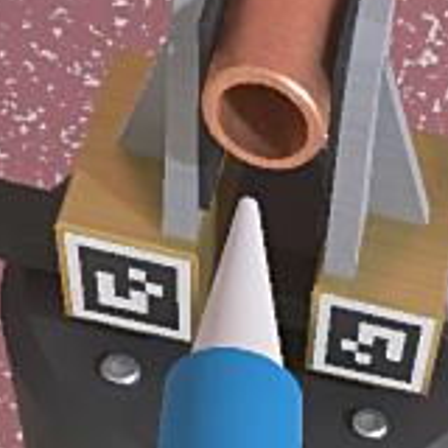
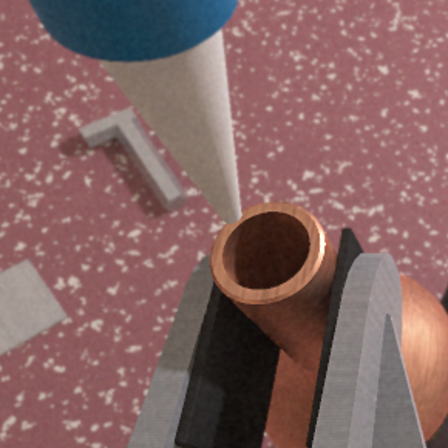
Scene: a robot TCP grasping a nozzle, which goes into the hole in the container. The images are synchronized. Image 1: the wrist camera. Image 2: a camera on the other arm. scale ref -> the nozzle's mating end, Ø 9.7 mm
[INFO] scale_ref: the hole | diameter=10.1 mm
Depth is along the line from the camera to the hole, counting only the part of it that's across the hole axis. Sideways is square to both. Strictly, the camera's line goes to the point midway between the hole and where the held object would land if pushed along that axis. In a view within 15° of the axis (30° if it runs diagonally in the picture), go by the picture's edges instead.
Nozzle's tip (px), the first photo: x=248, y=205
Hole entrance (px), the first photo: x=262, y=122
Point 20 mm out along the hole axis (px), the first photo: x=230, y=250
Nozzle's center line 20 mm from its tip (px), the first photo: x=239, y=333
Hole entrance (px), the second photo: x=266, y=249
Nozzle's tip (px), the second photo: x=231, y=215
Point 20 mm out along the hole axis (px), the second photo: x=197, y=161
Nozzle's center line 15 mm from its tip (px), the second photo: x=193, y=122
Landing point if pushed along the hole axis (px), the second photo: x=267, y=260
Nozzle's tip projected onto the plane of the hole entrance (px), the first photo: x=266, y=133

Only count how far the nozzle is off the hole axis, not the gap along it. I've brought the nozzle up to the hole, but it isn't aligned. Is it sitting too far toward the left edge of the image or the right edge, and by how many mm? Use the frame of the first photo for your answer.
The right edge, 1 mm

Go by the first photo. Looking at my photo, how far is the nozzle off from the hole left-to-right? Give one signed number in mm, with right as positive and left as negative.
+1 mm

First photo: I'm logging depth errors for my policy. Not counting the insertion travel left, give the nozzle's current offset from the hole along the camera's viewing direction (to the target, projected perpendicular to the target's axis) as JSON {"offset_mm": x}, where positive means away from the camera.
{"offset_mm": 1}

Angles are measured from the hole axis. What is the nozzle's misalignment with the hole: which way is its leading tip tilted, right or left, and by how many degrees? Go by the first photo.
Left, 6 degrees

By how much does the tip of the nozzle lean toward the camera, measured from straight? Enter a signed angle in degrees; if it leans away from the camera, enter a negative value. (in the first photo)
-7°

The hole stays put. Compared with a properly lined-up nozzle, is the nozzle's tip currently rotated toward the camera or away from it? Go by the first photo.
The tip is rotated 7° away from the camera.
